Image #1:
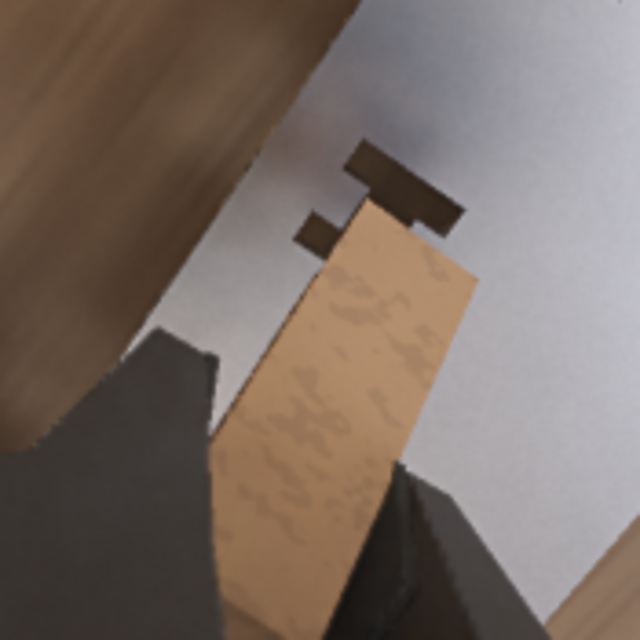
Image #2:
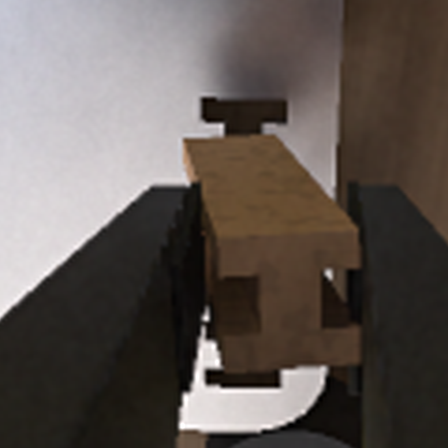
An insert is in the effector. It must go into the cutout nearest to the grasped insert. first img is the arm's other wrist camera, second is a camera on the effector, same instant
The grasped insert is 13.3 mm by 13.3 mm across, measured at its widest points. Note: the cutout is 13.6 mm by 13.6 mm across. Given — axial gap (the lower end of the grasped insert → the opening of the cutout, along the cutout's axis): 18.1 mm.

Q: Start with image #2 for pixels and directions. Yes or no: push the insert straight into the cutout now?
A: No. Swing the insert's tail end 7° left and 14° farther from the camera, pivoting on its tip. Shift the insert 0.8 mm right. Then push it straight in.
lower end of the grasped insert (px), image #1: (387, 289)
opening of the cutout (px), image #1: (378, 224)
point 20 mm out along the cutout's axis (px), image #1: (384, 288)
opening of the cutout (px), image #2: (243, 139)
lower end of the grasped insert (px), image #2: (230, 181)
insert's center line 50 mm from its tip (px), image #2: (275, 271)
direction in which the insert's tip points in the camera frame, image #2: [-0.21, -0.27, 0.94]
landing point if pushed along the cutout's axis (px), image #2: (238, 136)
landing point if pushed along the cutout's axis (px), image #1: (382, 231)
